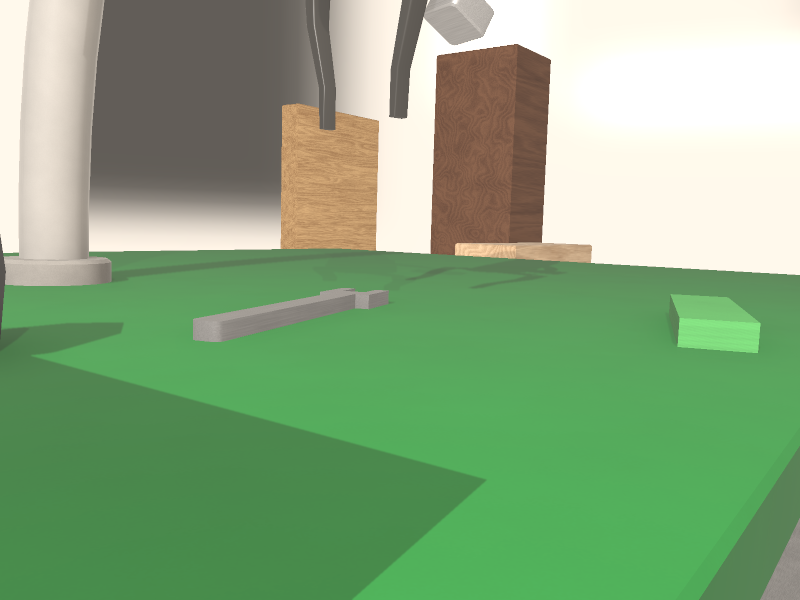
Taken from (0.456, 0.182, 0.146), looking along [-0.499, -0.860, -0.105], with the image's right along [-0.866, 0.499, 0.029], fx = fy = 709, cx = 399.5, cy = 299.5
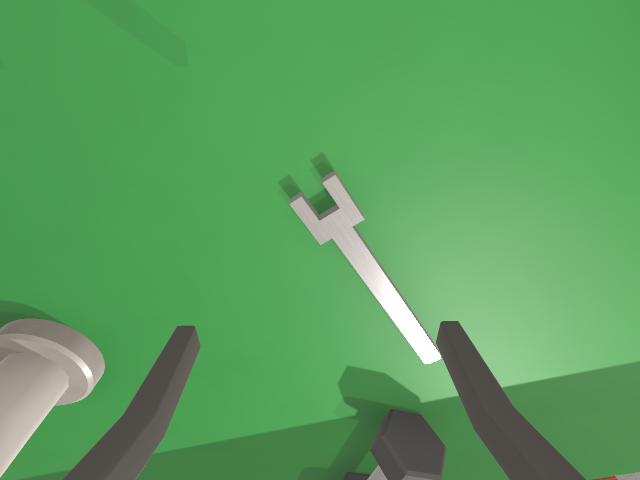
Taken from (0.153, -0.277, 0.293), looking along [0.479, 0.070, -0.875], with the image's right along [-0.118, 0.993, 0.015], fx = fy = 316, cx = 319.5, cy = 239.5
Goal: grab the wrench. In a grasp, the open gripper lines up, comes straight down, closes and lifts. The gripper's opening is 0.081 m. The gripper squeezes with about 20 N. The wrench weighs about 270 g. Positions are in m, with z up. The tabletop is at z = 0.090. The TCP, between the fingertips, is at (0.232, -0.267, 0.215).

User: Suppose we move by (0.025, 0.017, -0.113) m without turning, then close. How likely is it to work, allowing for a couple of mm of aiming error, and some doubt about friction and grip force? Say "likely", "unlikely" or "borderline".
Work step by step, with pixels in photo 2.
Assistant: Open fingertips: (277, 242) and (394, 240)
Their height above the table: 0.012 m
Way in: clear.
Between the pads: nothing. They close 0.002 m short of it.
Answer: unlikely

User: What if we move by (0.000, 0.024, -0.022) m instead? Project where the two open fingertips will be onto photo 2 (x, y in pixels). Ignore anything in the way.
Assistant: (276, 300) and (476, 297)

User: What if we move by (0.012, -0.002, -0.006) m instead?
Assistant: (199, 347) and (416, 343)

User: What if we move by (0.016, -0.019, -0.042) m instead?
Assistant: (188, 291) and (360, 289)

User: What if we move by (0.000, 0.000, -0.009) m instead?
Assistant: (206, 319) and (430, 315)

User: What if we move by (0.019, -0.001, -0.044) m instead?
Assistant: (227, 297) and (393, 294)

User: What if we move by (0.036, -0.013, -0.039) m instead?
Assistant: (202, 328) and (365, 325)

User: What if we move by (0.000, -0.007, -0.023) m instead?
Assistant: (199, 292) and (401, 289)

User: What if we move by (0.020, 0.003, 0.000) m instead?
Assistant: (210, 376) and (429, 372)
